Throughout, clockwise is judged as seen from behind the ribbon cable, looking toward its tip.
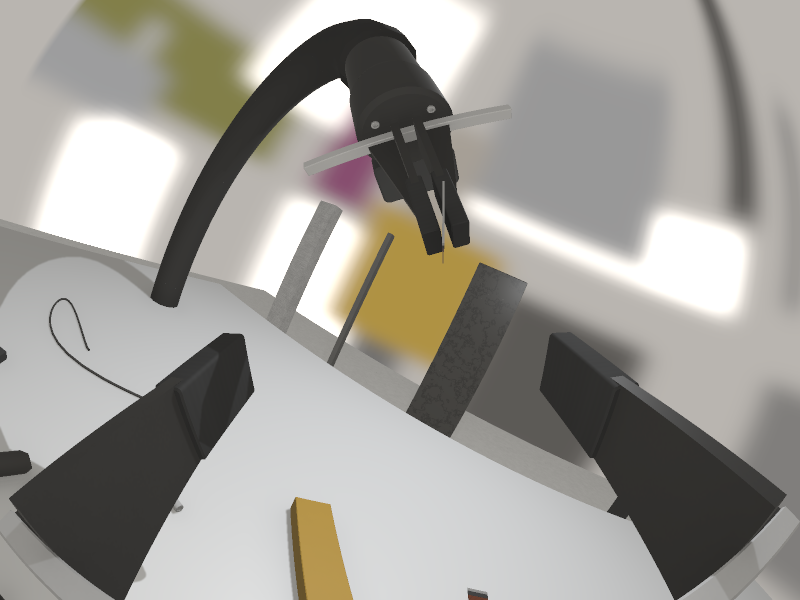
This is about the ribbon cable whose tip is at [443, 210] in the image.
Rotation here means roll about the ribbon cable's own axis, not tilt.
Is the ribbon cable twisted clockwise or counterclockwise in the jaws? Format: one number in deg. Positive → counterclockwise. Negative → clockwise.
17
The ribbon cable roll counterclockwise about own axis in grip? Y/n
yes
